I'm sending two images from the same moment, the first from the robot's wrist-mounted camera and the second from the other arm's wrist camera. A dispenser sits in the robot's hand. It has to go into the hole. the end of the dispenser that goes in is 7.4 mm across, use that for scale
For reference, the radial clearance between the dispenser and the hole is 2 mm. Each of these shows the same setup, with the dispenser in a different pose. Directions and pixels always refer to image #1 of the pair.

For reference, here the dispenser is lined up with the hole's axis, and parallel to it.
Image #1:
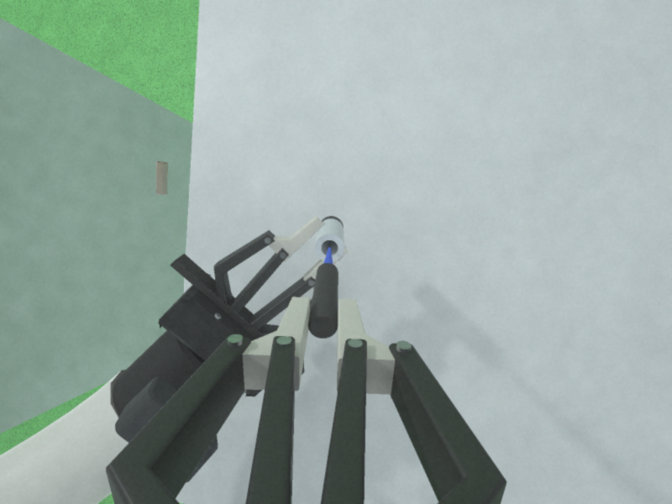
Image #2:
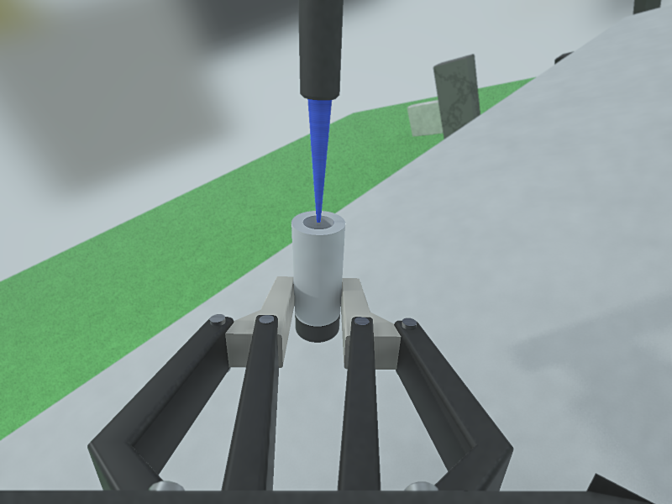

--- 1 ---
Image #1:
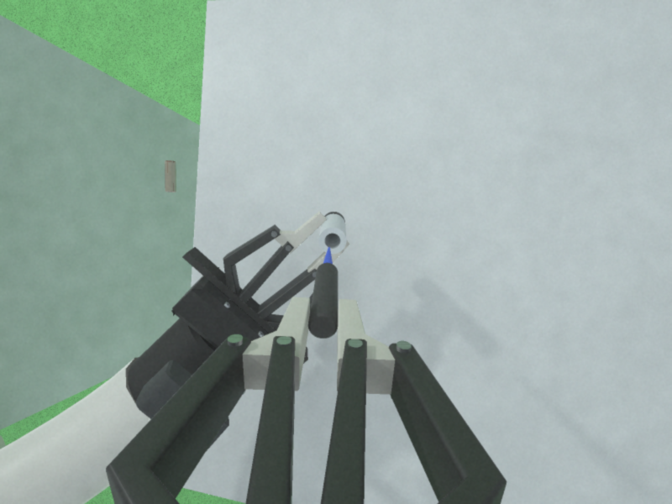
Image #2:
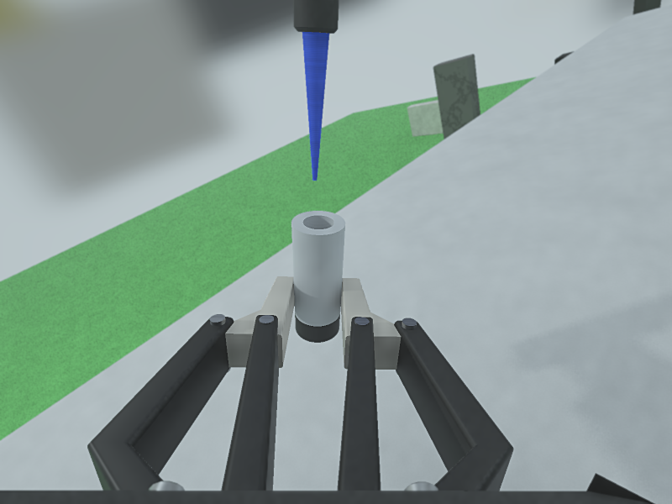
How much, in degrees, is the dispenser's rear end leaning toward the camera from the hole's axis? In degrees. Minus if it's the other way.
0
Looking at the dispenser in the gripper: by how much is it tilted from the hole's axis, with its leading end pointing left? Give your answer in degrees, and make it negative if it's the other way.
0
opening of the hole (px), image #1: x=332, y=240
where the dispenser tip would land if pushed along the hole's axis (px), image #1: x=329, y=240

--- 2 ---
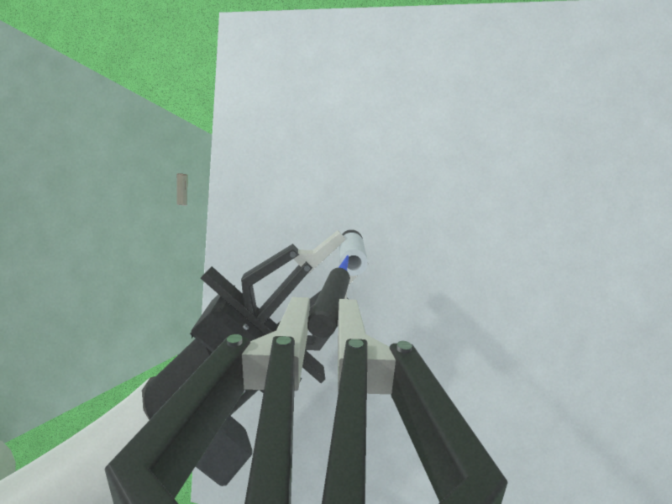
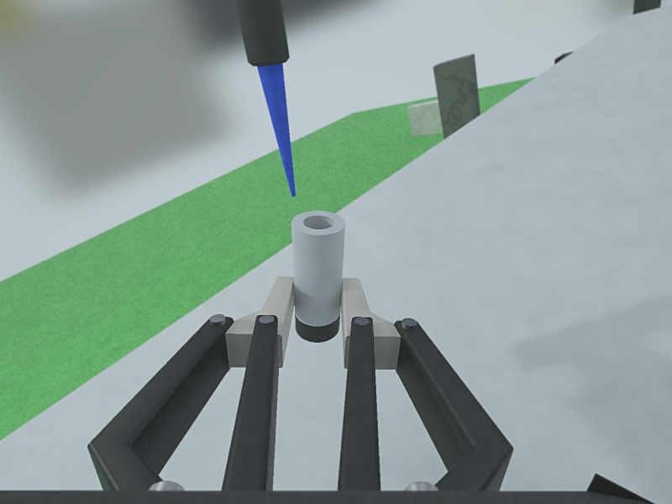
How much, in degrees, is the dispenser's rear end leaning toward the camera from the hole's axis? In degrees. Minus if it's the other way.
4
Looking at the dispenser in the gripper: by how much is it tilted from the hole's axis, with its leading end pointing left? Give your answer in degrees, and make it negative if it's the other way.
-7
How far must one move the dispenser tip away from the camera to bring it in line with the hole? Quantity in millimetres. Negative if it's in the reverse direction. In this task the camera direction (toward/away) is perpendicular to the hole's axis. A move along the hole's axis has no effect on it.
8.6
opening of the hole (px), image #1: x=353, y=262
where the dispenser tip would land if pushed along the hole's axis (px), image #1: x=347, y=251
